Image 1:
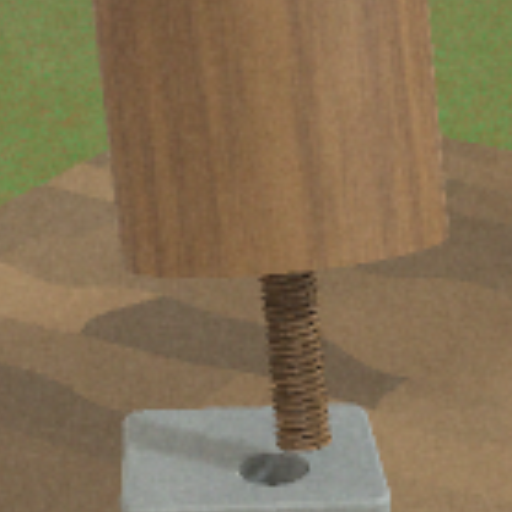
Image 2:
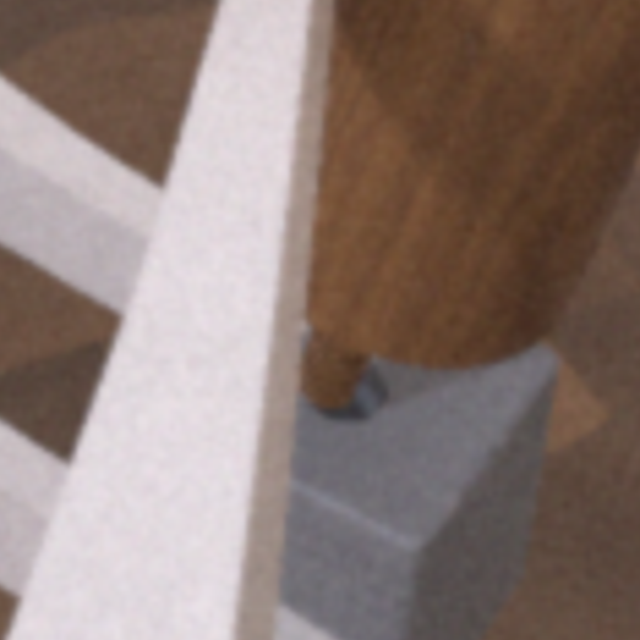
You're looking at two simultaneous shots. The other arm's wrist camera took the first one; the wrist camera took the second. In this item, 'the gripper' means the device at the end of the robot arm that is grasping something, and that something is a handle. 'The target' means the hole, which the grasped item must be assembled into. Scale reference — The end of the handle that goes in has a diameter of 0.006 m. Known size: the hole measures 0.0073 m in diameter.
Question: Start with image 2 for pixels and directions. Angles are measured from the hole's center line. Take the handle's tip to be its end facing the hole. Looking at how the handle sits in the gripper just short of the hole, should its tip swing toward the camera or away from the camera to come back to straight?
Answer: Its tip should swing 2° toward the camera.

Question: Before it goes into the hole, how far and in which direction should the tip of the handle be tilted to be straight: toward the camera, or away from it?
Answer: 2° toward the camera

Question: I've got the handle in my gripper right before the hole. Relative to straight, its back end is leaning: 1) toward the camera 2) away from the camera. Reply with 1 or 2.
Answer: 1

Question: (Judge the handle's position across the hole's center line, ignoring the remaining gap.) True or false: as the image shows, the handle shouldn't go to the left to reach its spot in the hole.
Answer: True

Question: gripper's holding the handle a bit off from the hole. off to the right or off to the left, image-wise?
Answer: to the left

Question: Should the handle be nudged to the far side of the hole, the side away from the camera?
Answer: Yes

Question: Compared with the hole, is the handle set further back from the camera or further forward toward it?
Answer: Further forward

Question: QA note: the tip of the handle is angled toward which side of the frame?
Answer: Left
